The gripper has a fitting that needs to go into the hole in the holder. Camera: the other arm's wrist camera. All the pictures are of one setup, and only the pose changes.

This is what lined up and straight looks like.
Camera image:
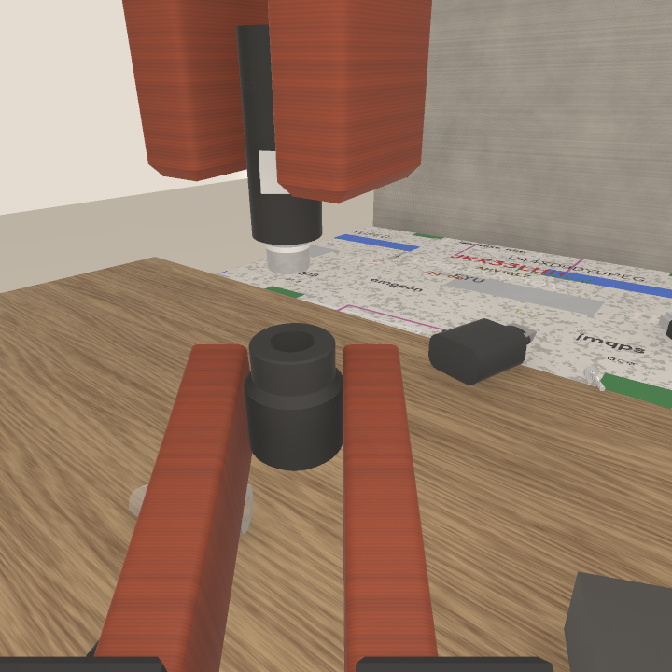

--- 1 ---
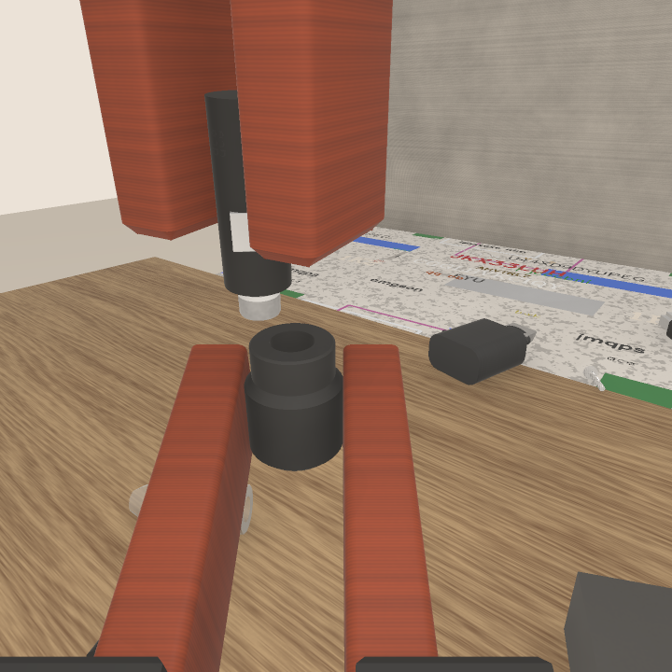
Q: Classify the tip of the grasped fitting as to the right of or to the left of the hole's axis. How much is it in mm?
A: Left, 5.3 mm
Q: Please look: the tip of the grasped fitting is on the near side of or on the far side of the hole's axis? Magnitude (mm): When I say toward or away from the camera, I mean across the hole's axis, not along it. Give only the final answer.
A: Far side, 1.0 mm
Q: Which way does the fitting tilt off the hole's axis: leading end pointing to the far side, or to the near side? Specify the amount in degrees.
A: Far side, 3 deg
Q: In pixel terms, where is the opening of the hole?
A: (292, 341)
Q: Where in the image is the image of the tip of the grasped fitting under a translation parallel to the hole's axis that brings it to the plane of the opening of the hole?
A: (262, 340)

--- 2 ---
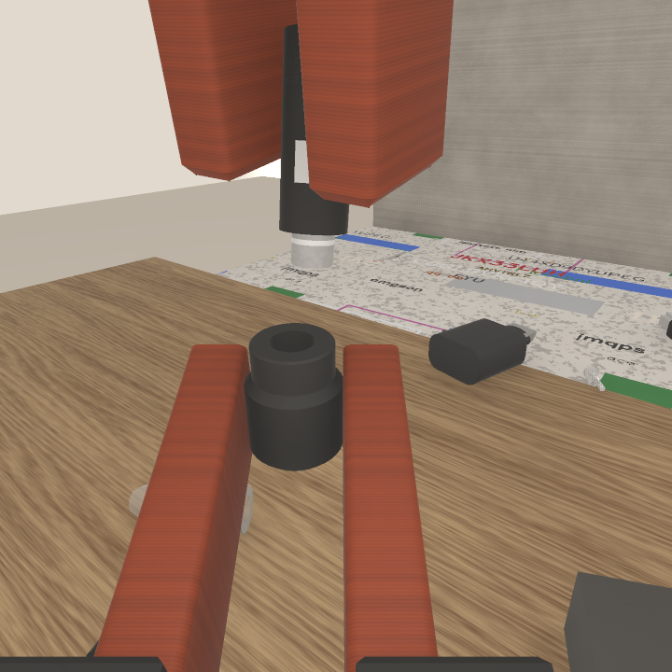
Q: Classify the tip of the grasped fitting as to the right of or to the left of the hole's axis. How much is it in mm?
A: Right, 3.9 mm
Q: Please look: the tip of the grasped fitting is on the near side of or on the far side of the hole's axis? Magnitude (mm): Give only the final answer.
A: Far side, 0.7 mm
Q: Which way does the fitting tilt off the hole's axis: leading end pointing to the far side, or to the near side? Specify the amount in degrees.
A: Near side, 10 deg
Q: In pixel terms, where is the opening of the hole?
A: (292, 341)
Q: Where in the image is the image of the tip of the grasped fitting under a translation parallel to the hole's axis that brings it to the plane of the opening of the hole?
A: (313, 338)

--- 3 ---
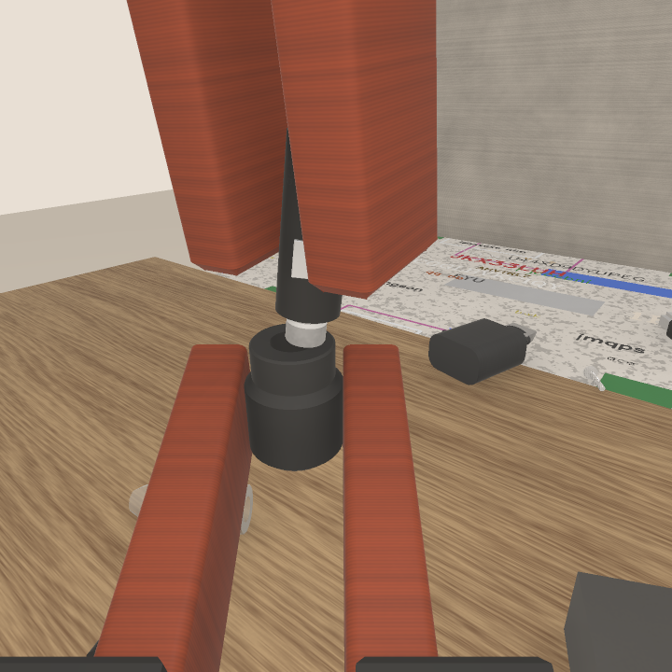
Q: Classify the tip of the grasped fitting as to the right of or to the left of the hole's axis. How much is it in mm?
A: Right, 2.3 mm
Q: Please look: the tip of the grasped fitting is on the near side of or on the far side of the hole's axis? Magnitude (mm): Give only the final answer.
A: Near side, 0.4 mm
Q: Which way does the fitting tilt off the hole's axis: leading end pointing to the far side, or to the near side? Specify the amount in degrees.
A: Near side, 1 deg
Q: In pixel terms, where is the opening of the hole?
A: (292, 341)
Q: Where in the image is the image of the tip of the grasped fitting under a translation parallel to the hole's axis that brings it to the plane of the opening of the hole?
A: (305, 341)

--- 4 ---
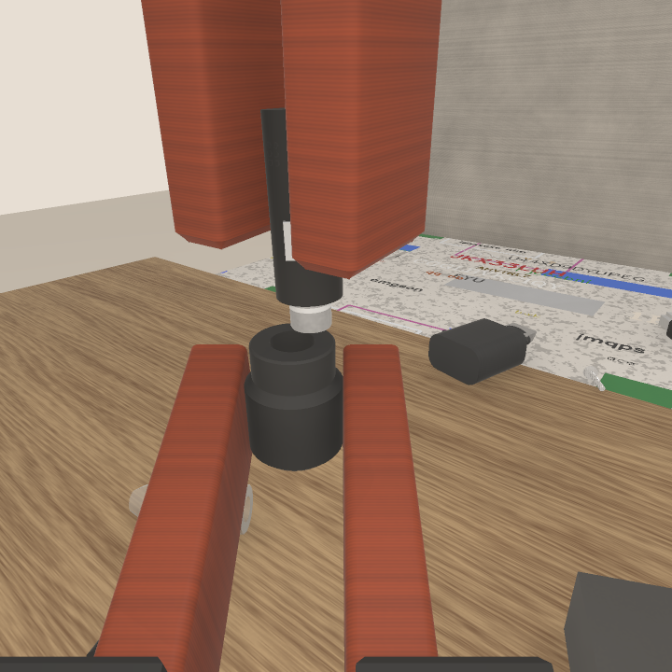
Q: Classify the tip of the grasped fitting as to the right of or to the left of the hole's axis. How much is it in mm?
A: Right, 3.5 mm
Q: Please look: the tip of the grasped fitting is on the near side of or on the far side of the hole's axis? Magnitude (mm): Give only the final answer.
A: Near side, 1.5 mm
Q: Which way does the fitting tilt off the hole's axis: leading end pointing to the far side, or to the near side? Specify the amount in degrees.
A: Near side, 3 deg
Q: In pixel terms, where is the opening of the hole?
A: (292, 341)
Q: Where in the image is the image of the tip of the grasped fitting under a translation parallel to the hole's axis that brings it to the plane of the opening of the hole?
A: (312, 344)
